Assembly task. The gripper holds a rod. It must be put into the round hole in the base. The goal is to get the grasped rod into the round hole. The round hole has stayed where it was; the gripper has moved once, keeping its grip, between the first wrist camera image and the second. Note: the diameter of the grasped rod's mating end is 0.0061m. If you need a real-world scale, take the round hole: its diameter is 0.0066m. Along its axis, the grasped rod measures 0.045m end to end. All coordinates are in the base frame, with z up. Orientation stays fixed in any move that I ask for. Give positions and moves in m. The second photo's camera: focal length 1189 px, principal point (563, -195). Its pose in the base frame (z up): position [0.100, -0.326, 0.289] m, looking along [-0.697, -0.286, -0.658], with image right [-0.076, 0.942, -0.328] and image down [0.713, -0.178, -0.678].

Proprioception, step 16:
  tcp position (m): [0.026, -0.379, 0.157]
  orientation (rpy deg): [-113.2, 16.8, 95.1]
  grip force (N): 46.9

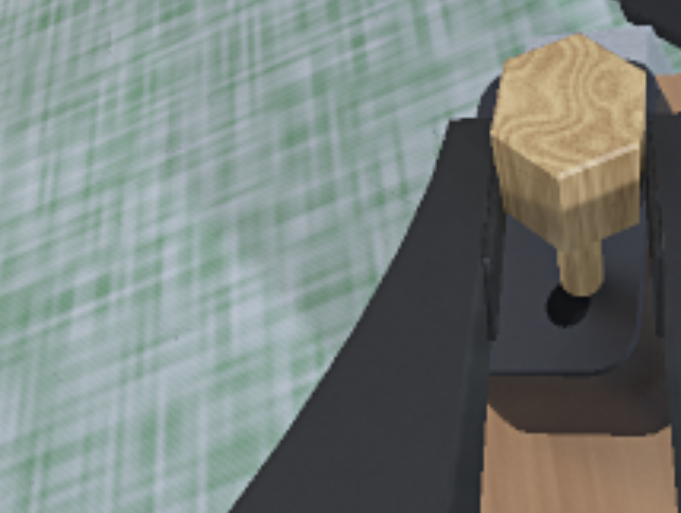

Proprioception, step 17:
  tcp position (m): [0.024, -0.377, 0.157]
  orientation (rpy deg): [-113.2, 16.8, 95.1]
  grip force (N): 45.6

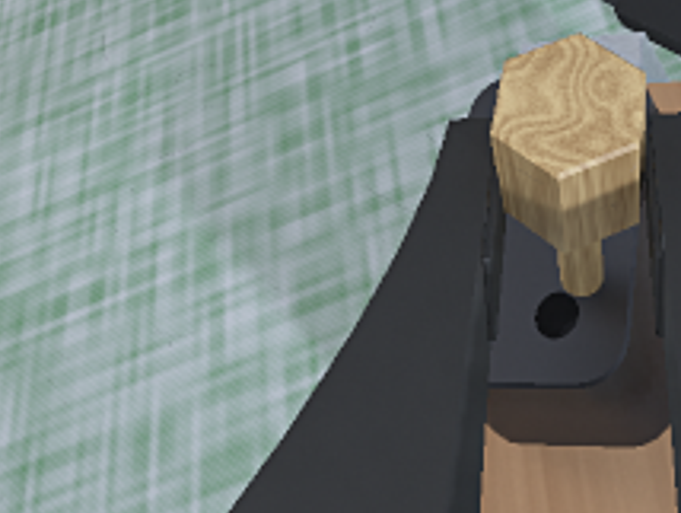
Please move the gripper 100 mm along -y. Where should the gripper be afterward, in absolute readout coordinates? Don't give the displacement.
[0.024, -0.477, 0.157]
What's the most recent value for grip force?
45.6 N
